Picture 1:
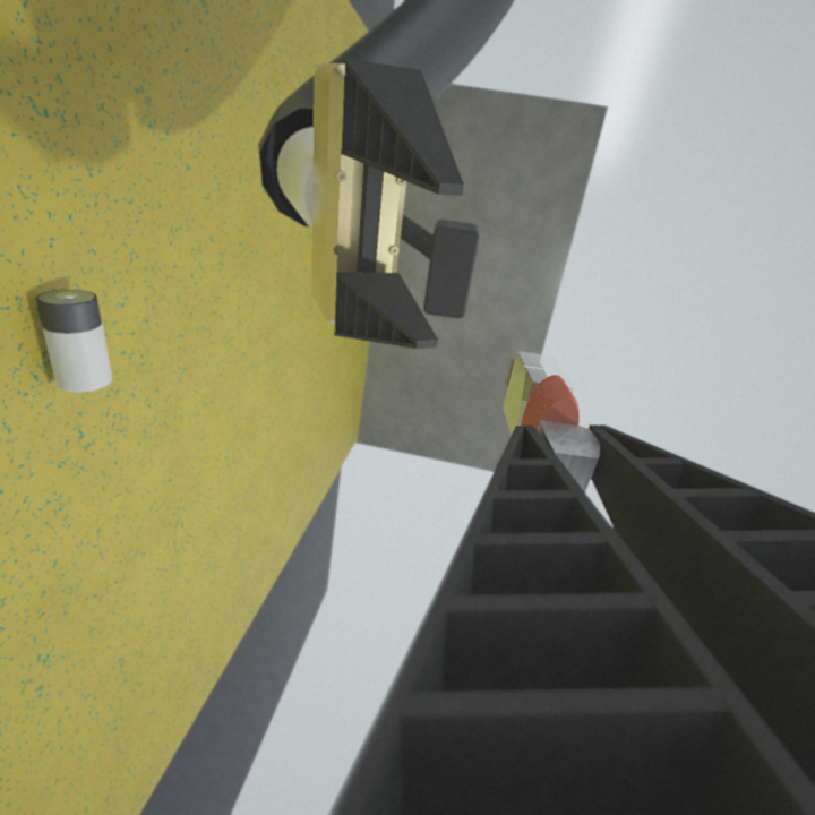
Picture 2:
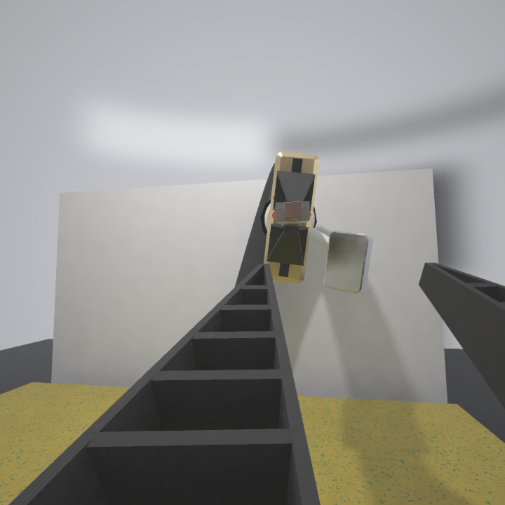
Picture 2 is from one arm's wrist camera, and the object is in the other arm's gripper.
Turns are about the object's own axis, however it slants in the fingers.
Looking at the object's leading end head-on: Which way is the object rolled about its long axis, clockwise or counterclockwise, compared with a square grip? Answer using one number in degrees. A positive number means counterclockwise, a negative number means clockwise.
8

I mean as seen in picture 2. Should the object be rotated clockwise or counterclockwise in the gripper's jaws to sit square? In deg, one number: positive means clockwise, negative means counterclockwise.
8

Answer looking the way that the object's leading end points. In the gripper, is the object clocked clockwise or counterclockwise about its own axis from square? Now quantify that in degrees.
Clockwise, 8 degrees
